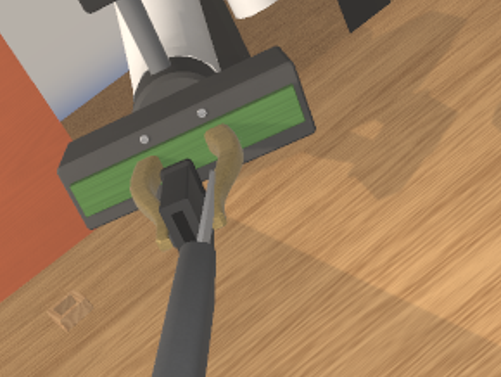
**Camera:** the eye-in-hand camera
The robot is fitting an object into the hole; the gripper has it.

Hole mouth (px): (187, 234)
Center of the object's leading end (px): (213, 185)
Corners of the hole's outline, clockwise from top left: (170, 214), (182, 210), (203, 254), (192, 258)
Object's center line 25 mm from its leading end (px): (208, 216)
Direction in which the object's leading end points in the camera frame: [0.13, -0.57, 0.81]
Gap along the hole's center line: 13.9 mm
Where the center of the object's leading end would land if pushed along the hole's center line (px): (212, 172)
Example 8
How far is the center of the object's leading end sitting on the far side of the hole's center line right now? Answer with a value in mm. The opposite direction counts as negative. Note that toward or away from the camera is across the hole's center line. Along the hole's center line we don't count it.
-25.9
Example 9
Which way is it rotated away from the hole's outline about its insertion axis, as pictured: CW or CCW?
CW
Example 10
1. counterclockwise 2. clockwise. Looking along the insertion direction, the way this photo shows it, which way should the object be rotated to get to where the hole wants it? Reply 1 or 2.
1
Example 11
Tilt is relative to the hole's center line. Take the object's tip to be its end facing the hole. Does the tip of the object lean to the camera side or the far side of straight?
It leans to the camera side, by 3°.
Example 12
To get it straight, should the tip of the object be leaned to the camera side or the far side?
Lean it 3° to the far side.
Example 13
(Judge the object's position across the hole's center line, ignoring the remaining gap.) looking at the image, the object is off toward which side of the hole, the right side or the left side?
the right side
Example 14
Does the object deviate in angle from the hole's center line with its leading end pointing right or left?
Right
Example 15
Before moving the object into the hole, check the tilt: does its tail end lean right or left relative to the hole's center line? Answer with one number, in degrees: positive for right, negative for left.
-5
